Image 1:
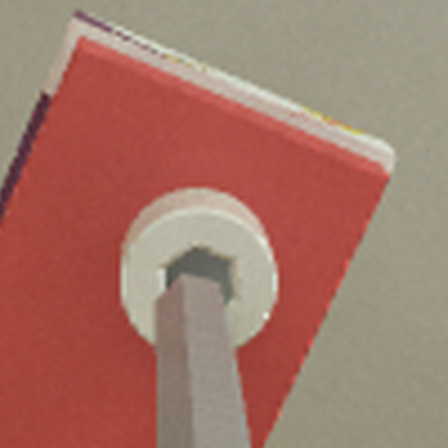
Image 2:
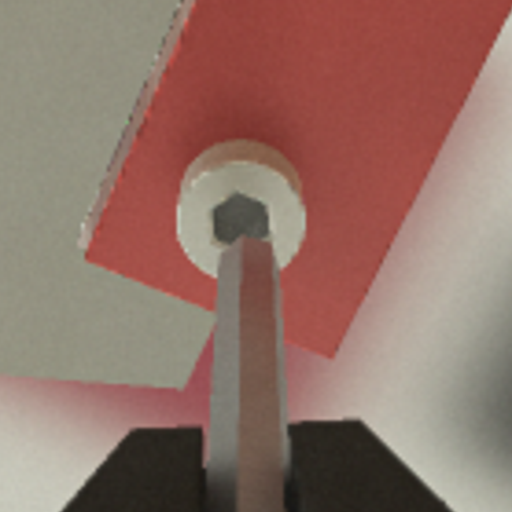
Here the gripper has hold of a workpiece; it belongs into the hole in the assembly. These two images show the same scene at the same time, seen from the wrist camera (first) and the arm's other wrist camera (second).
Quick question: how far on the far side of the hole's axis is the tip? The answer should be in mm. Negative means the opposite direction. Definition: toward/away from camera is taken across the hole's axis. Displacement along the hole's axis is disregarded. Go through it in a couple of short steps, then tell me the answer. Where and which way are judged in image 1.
Image 1: tip at [191, 307], hole at [199, 285]
Image 2: tip at [249, 262], hole at [240, 223]
Let g be the gap along the axis, d the offset away from image 1's camera, and s the offset to the right in image 1
s ≈ -1.0 mm
In image 1 it looks 2.2 mm out along the axis: 0.28 g + 0.96 d + 0.01 s = 2.2
In image 2 it looks 4.8 mm out along the axis: 0.35 g - 0.93 d + 0.1 s = 4.8
Solving: g = 11.3 mm, d = -1.0 mm
Answer: -1.0
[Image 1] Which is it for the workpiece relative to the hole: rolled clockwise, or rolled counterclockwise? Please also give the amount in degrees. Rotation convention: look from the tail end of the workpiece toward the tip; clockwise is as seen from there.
9° counterclockwise
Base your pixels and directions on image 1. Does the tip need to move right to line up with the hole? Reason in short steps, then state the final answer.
Tip at [191, 307], hole at [199, 285]
Gap along the axis ≈ 11.4 mm
Pushed straight in, it lands at [188, 277]
Its miss has a component of 9.3 px left
Scale that way ≈ 9.17 px/mm
Offset = 9.3 / 9.17 = 1.0 mm
Answer: yes
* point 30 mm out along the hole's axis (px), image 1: [209, 376]
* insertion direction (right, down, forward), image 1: [-0.04, -0.21, 0.98]
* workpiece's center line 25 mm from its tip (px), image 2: [249, 349]
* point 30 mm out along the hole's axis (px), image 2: [239, 317]
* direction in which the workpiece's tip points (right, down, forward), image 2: [0.01, -0.31, 0.95]
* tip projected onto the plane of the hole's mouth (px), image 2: [249, 230]
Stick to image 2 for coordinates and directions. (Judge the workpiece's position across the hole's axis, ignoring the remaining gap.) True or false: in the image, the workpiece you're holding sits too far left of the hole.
False
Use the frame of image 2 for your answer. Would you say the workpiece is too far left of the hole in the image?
No
